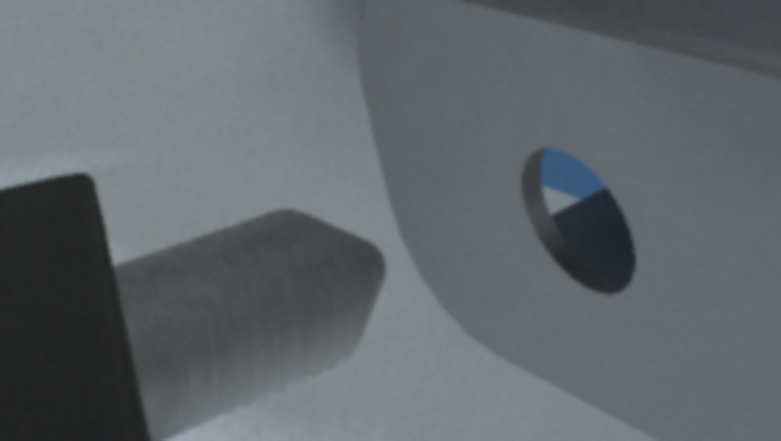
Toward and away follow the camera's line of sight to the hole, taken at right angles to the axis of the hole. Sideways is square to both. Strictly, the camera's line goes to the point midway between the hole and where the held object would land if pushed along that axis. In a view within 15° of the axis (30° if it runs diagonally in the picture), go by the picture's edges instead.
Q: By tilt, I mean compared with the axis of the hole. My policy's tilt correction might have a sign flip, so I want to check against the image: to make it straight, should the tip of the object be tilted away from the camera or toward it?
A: The tip should be tilted toward the camera.

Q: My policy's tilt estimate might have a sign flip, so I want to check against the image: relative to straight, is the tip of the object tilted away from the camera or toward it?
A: The tip is tilted away from the camera.

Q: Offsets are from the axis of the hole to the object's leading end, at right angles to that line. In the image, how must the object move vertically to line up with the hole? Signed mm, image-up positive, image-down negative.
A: -3.7 mm

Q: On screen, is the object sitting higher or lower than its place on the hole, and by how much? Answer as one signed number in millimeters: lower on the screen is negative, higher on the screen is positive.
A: +3.7 mm

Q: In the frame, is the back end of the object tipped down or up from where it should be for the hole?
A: up

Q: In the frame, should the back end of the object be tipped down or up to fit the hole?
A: down
